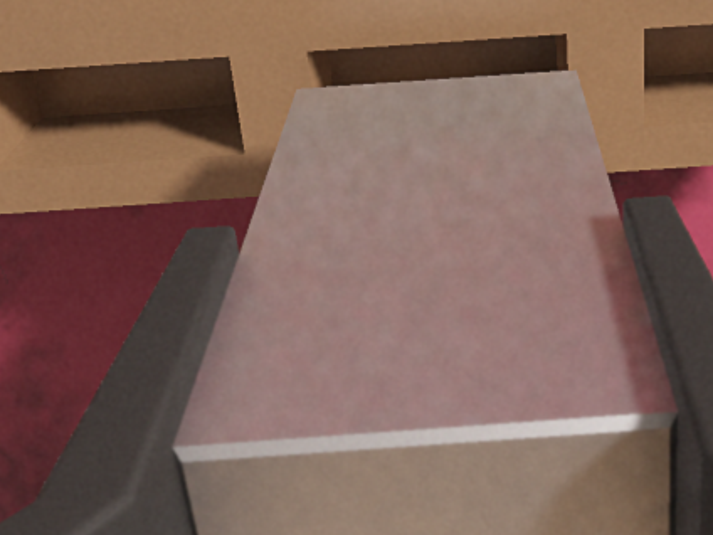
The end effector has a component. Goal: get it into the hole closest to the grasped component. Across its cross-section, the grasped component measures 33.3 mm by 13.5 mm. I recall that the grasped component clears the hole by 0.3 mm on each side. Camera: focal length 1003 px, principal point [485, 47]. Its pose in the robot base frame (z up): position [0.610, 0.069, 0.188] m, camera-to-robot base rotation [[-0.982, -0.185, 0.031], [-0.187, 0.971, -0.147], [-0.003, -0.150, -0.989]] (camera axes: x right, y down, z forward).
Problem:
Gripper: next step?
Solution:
It's lined up and straight, so slide it straight in.
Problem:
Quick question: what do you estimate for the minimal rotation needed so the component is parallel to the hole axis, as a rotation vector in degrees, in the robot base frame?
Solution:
[2, 0, 0]
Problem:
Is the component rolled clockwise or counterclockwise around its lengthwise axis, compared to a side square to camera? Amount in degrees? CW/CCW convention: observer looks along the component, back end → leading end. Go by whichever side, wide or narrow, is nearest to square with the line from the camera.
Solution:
5° counterclockwise
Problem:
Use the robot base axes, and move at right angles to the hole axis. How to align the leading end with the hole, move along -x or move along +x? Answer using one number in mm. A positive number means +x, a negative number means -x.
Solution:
0.1
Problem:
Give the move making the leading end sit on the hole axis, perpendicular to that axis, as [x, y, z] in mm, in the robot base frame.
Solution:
[0.1, 0.1, 0.0]
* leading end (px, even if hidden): [441, 127]
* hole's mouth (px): [441, 92]
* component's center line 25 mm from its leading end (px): [438, 240]
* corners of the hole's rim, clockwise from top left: [306, 51], [566, 33], [570, 132], [319, 149]
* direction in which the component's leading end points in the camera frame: [-0.03, -0.37, 0.93]
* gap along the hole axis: 11.3 mm
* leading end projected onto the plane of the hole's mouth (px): [442, 91]
